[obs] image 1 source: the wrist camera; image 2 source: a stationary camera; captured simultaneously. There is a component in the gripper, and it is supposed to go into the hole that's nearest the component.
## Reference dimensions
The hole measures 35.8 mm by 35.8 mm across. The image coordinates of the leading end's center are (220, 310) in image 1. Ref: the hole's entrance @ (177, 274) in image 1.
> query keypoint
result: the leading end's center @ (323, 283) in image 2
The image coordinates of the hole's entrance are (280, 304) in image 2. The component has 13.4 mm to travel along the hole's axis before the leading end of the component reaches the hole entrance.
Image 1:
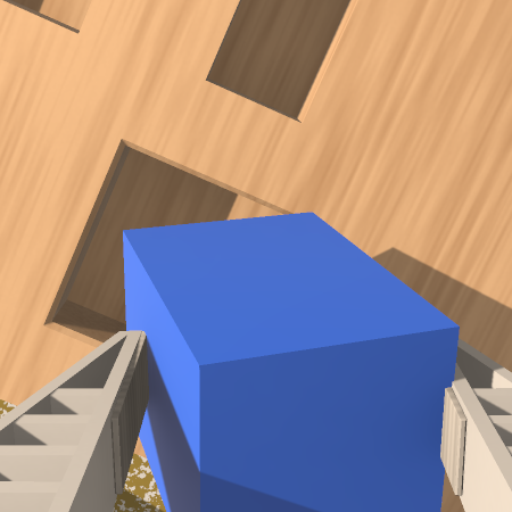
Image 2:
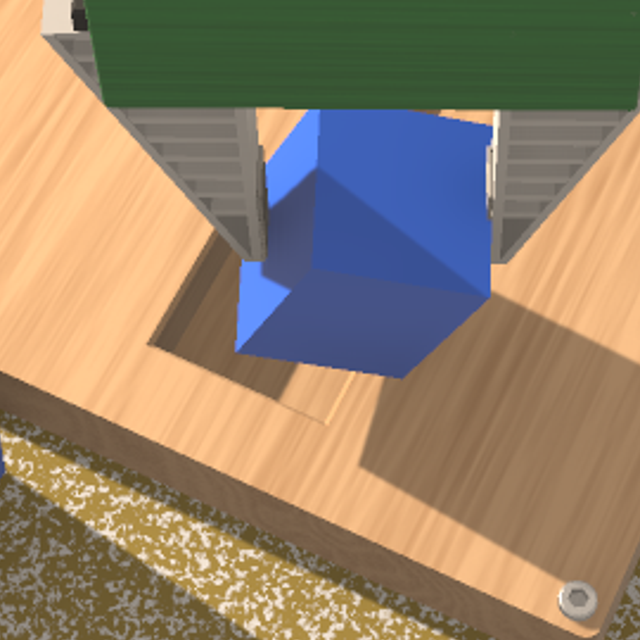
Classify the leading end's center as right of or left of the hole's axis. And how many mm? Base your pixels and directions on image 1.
8 mm right
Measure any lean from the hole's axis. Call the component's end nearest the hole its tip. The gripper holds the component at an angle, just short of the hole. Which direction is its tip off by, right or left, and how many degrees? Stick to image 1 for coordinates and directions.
Left, 19 degrees
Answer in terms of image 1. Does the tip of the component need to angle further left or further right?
Further right
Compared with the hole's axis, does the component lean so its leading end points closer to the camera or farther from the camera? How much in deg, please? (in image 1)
5 deg closer
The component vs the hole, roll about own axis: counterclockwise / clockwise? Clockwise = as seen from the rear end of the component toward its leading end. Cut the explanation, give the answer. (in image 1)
counterclockwise
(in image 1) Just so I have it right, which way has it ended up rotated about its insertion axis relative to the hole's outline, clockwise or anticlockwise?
Anticlockwise
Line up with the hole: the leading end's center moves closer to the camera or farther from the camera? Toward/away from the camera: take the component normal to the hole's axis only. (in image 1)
closer
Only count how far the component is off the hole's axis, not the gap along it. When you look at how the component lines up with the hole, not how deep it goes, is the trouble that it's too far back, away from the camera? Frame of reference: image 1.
Yes
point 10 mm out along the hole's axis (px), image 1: (173, 289)
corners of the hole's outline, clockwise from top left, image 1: (124, 145), (307, 225), (228, 396), (50, 323)
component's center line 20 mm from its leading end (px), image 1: (260, 367)
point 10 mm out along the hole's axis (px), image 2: (280, 278)
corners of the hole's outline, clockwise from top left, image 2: (239, 195), (406, 266), (324, 420), (152, 343)
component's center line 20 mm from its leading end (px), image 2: (358, 245)
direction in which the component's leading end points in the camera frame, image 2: [-0.31, 0.46, 0.83]
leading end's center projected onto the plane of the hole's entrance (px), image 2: (322, 318)
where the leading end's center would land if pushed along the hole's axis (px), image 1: (221, 289)
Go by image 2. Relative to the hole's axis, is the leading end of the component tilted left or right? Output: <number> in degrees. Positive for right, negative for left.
-17
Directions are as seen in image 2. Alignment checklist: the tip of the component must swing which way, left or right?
right
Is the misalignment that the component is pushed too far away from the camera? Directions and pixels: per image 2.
No
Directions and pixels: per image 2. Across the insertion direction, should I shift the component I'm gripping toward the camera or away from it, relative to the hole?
I should shift it away from the camera.
